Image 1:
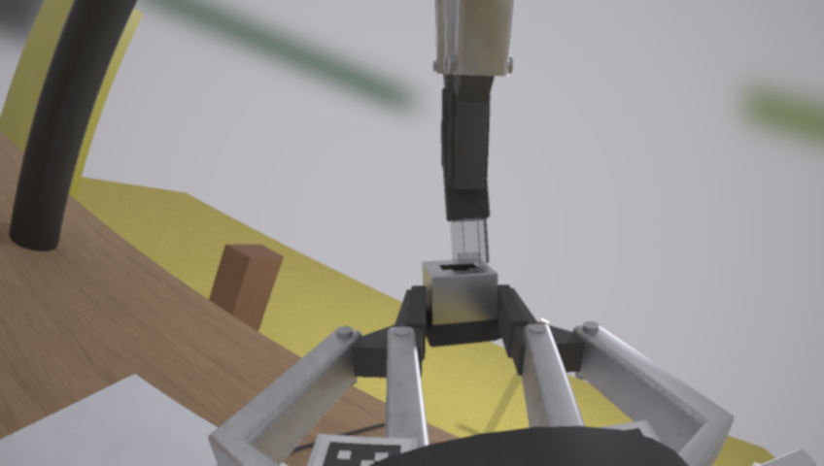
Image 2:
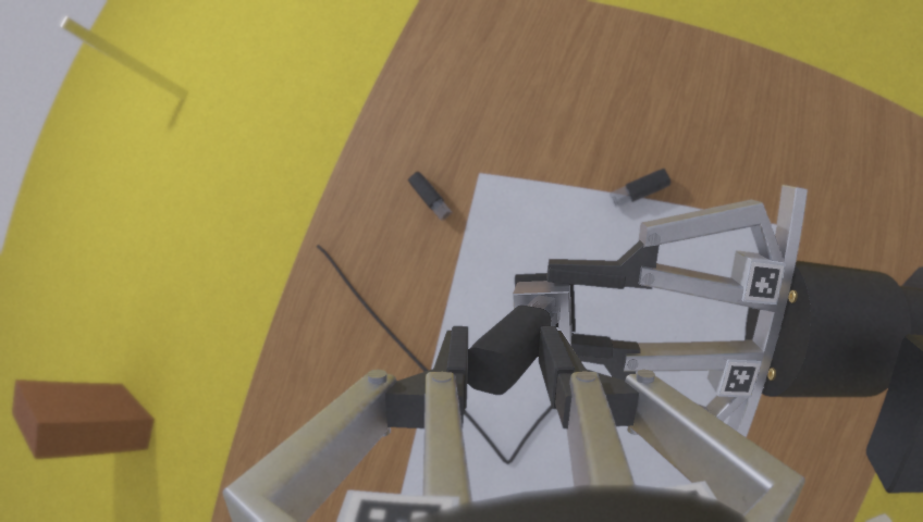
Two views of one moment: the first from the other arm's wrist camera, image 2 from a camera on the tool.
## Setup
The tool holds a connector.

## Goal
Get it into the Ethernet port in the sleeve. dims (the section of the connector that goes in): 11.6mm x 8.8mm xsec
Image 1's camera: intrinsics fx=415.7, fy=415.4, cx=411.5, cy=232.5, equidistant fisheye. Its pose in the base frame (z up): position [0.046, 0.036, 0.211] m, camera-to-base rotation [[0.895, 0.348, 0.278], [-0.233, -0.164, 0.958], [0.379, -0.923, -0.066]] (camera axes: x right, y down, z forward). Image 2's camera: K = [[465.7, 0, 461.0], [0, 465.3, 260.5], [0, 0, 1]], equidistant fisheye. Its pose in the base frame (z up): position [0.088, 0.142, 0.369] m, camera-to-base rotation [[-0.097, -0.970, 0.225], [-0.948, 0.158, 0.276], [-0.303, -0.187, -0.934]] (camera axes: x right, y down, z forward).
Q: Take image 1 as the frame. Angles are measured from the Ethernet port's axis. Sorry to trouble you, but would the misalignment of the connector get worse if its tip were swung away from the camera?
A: No
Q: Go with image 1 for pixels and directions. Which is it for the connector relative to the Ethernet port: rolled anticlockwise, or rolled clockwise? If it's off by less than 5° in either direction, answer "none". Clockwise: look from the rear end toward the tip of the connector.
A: clockwise
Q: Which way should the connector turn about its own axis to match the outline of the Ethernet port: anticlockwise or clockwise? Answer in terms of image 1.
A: anticlockwise
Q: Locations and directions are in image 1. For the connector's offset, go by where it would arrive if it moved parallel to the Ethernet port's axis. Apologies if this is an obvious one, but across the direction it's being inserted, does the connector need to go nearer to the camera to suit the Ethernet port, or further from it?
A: further
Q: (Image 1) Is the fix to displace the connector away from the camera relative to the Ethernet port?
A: Yes
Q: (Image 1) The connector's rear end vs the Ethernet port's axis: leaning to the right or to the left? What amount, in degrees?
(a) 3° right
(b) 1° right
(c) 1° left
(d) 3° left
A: d
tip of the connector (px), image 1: (470, 263)
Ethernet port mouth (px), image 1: (458, 266)
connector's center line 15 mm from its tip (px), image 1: (468, 219)
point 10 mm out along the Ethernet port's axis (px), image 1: (457, 237)
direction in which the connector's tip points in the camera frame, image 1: [0.05, 1.00, -0.08]
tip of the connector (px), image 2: (545, 311)
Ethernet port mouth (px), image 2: (542, 320)
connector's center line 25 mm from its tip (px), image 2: (520, 337)
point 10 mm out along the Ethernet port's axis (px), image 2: (540, 330)
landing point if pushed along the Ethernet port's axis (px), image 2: (546, 310)
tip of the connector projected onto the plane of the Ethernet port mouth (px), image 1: (470, 267)
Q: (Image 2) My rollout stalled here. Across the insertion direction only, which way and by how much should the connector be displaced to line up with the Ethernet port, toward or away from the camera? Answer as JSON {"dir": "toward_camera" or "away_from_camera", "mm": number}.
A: {"dir": "away_from_camera", "mm": 4}
